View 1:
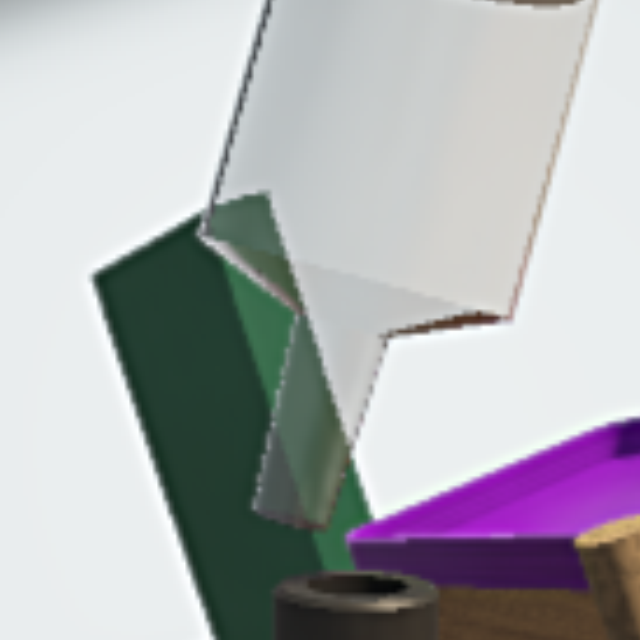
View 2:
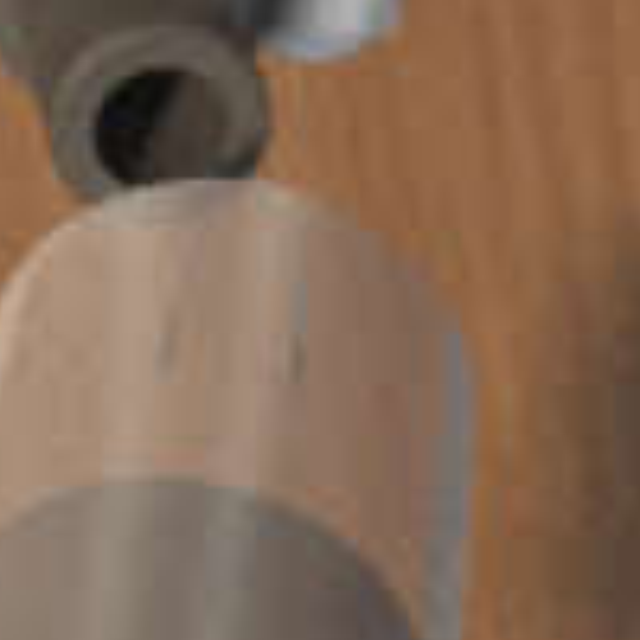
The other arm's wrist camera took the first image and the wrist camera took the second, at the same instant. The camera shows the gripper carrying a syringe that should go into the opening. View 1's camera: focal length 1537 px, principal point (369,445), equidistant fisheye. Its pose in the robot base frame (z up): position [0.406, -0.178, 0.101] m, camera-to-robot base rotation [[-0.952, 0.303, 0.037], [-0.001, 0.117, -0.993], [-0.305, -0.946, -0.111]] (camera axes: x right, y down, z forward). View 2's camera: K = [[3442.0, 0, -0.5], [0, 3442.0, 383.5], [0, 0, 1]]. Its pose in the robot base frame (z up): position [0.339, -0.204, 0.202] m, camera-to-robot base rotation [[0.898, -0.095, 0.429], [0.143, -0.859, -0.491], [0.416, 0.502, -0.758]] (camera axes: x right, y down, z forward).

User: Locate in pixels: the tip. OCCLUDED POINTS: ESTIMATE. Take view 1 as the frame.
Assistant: (290,519)
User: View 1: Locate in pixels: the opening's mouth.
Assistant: (356,585)
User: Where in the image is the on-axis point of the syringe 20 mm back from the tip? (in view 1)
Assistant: (375,208)
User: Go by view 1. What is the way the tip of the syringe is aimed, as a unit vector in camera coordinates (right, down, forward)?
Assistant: [-0.26, 0.96, 0.09]
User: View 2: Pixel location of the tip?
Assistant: (256,224)
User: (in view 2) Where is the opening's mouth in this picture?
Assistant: (161,130)
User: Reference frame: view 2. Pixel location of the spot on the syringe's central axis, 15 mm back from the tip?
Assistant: (226,393)
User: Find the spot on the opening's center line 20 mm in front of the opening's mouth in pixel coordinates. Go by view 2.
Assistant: (232,353)
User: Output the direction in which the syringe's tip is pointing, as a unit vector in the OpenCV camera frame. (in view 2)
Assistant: [0.14, -0.49, 0.86]
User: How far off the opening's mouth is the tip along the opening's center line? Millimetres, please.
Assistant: 4 mm
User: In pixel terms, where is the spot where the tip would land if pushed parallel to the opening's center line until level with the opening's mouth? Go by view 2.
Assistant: (243,188)
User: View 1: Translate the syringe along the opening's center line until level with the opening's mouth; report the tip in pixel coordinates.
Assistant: (289,575)
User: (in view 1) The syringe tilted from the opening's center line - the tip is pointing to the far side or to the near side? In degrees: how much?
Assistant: Near side, 1°
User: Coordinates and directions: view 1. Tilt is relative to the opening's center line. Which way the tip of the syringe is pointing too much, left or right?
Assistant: It points too much to the left.
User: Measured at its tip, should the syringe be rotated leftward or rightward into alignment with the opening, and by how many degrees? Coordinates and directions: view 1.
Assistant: Rightward, 14°
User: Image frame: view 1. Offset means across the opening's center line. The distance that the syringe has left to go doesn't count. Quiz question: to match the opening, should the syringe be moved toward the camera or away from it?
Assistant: Toward it
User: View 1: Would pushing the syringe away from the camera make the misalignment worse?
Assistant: Yes
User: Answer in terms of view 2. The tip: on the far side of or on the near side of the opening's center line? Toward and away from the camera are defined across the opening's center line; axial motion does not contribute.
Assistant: Far side
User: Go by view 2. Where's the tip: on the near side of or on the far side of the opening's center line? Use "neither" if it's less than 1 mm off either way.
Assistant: Far side
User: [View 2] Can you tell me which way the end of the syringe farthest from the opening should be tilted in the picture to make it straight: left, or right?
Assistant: Right
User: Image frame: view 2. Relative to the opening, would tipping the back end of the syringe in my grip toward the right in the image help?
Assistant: Yes
